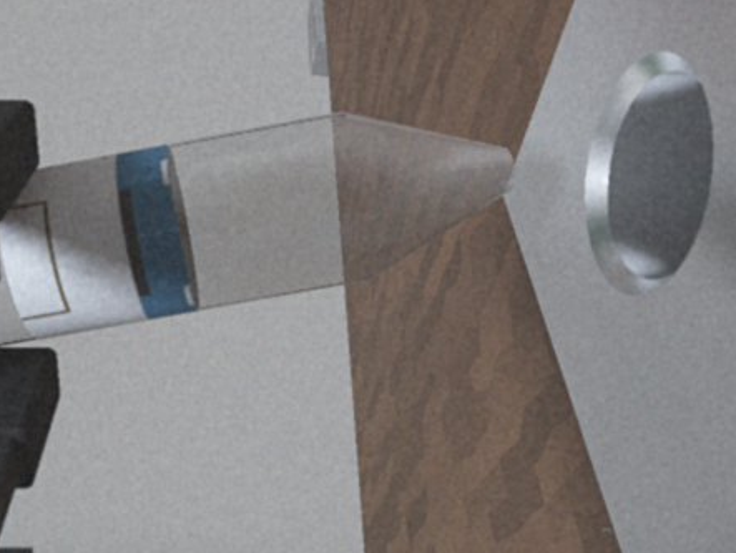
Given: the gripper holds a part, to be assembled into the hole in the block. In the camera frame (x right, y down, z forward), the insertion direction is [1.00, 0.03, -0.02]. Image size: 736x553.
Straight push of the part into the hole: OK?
No. Swing the part's back end 12° toward the top of the picture, pivoting on its tip. Move the part 14 mm toward the viewer. Then push it straight in.
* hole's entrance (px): [639, 176]
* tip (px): [506, 169]
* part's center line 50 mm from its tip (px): [144, 235]
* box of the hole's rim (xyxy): [592, 70, 701, 278]
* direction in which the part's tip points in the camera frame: [0.98, -0.18, -0.05]
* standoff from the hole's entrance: 11 mm
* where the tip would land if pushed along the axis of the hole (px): [588, 171]
